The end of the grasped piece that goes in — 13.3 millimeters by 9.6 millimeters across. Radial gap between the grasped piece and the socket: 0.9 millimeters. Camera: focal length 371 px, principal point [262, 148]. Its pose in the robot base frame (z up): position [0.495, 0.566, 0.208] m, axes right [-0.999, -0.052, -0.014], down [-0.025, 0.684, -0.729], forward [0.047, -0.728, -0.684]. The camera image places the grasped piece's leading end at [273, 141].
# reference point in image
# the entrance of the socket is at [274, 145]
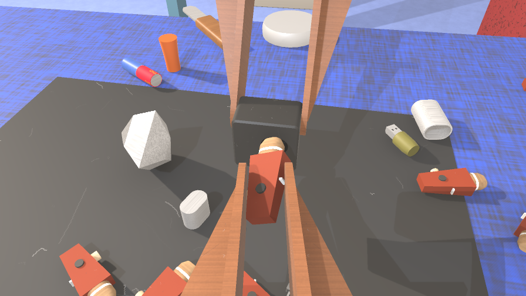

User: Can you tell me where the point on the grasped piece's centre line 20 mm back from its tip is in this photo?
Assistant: [268, 173]
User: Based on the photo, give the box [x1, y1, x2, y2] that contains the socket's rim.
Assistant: [260, 137, 287, 153]
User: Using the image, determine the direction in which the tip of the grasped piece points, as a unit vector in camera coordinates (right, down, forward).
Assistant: [0.14, -0.81, 0.57]
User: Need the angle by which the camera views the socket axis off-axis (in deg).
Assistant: 44
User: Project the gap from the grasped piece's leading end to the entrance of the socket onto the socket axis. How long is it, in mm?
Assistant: 3.3 mm
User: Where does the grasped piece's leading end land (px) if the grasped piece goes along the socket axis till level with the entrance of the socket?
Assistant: [273, 137]
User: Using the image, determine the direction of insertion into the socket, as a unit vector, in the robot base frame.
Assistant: [-0.10, -0.99, 0.01]
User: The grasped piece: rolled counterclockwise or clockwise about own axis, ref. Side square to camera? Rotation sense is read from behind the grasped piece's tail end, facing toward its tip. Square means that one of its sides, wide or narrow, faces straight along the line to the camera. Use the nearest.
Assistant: counterclockwise
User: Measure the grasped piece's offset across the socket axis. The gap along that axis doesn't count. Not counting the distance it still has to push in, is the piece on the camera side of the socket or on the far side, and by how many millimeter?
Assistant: On the camera side, 6.2 mm.
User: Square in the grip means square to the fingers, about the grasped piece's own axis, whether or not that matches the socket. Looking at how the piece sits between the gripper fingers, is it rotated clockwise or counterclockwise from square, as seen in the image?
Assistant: Counterclockwise
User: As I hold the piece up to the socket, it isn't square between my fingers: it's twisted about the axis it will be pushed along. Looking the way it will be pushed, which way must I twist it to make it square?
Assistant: Clockwise
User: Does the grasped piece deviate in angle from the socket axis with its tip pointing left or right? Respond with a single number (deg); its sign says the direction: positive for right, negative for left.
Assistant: -2
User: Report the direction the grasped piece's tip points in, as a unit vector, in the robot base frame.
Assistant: [-0.09, -0.98, 0.20]
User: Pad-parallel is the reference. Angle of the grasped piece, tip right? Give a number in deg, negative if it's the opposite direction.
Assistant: 8
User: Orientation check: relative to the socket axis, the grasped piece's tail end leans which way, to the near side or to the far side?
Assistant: far side
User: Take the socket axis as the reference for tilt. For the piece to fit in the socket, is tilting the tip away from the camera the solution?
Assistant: Yes
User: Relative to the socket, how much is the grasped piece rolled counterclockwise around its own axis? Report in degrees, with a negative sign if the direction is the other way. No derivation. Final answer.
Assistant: 25
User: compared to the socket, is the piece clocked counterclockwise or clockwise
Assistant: counterclockwise
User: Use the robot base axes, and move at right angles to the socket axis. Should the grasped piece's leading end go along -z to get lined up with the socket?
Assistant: yes
